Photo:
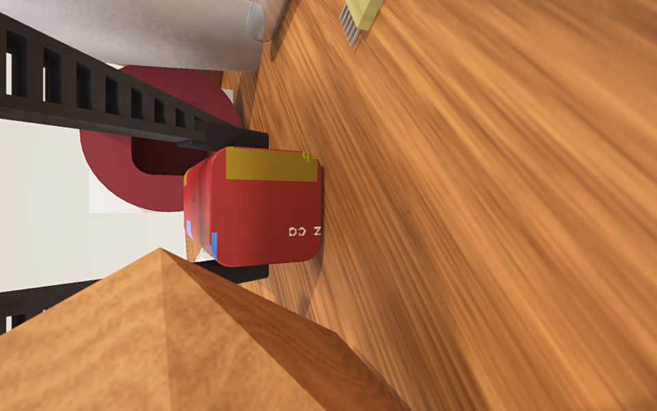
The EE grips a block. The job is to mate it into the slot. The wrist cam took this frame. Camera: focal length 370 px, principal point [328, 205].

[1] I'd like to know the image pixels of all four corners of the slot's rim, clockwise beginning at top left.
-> [131, 94], [213, 103], [213, 176], [131, 174]
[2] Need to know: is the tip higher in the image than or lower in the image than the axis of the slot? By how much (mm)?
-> lower, 38.5 mm
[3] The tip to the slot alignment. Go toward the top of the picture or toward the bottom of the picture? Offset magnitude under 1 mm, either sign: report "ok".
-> up
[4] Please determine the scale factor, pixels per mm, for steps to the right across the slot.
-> 1.8
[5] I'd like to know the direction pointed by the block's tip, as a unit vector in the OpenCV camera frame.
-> [-0.44, -0.02, 0.90]
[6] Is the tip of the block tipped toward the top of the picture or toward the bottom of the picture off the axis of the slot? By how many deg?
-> up, 1.0 degrees
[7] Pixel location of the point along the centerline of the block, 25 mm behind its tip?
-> [230, 203]
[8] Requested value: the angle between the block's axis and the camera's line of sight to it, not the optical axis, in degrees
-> 10.2 degrees
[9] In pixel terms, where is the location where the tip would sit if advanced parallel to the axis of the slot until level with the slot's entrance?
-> [211, 202]
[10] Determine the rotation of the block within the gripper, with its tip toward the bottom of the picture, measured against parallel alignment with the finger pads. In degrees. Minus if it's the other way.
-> -1.3
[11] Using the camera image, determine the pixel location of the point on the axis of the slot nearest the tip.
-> [177, 126]
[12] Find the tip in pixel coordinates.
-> [221, 202]
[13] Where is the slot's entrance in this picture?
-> [174, 137]
